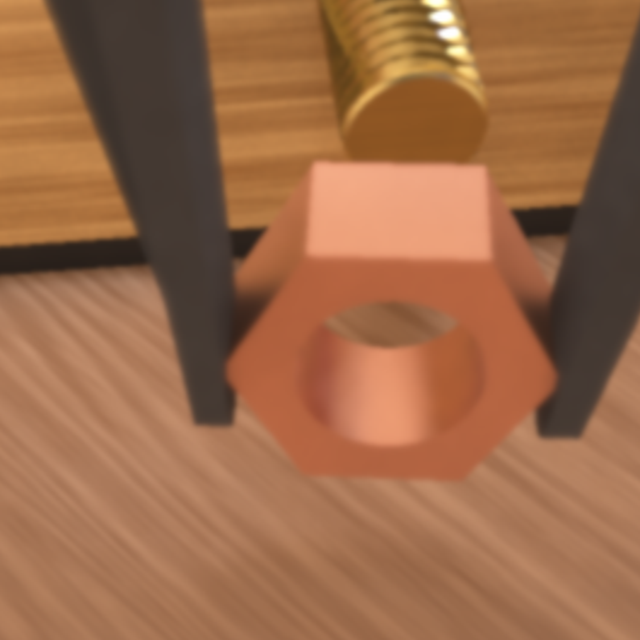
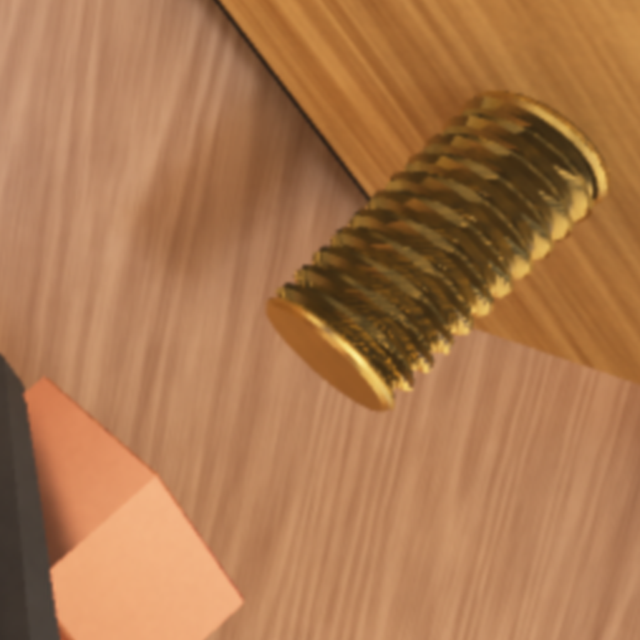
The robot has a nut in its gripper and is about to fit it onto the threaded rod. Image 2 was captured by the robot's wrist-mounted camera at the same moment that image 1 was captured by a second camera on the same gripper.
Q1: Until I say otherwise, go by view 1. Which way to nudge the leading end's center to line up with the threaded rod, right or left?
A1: Right

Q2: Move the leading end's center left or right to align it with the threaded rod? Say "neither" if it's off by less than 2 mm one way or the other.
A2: Right

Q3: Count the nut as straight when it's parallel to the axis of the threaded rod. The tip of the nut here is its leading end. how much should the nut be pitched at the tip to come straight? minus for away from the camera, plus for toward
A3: +10°

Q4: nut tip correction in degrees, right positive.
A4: -6

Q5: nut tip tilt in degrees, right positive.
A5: 6

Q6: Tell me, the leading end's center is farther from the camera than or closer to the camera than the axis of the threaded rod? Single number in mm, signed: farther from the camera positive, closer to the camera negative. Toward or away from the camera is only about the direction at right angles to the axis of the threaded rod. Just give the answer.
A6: -3.5

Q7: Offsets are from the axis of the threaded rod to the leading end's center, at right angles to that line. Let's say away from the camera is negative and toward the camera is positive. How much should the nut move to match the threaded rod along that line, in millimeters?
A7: -3.5 mm
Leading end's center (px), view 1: [390, 280]
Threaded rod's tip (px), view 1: [415, 135]
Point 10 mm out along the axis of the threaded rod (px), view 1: [429, 201]
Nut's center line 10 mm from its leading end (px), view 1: [389, 350]
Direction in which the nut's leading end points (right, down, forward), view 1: [0.09, -0.75, 0.66]
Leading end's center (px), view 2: [129, 493]
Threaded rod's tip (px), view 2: [322, 358]
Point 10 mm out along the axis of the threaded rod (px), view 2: [248, 430]
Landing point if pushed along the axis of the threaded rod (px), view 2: [301, 324]
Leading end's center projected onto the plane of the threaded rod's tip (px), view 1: [362, 121]

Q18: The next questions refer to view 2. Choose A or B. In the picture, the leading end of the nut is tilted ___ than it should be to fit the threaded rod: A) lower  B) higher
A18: A

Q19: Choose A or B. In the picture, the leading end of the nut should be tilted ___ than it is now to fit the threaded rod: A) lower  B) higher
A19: B
